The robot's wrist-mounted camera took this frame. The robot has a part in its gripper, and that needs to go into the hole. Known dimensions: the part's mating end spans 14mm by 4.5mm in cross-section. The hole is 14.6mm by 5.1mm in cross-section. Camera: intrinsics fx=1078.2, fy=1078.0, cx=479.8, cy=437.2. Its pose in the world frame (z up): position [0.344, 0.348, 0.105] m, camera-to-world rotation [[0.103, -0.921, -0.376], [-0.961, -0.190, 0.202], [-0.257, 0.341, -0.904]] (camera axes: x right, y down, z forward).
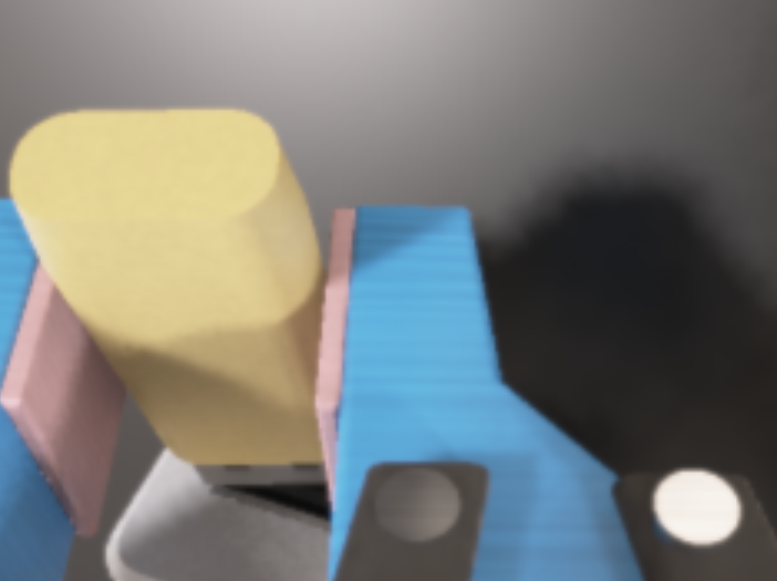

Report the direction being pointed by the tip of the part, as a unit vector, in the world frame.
[-0.73, 0.09, -0.68]
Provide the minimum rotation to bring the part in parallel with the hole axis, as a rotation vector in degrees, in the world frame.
[1, 10, 0]
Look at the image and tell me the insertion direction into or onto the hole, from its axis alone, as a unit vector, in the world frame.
[-0.83, 0.10, -0.55]
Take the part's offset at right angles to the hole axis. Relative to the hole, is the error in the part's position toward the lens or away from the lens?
Away from the lens
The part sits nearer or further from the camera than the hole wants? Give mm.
Further, 1 mm.
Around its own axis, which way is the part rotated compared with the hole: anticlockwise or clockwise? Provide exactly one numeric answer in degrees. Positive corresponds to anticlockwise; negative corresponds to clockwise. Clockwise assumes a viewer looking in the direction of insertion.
19.9
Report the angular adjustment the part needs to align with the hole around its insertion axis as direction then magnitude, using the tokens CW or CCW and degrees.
CW 19.9
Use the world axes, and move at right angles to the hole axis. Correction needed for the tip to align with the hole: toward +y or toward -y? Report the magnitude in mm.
2 mm -y
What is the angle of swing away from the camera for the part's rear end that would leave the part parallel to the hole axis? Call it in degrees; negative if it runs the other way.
8.3
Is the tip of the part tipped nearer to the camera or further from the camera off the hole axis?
further
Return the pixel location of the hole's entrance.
(303, 488)
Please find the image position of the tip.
(282, 462)
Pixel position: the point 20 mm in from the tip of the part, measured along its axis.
(234, 360)
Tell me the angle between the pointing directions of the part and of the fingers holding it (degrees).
81.1
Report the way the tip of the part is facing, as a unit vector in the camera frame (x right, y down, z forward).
[0.02, 0.42, 0.91]
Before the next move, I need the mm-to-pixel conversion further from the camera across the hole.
8.8
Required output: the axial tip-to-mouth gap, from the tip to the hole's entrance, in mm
3
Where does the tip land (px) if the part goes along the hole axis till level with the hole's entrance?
(286, 482)
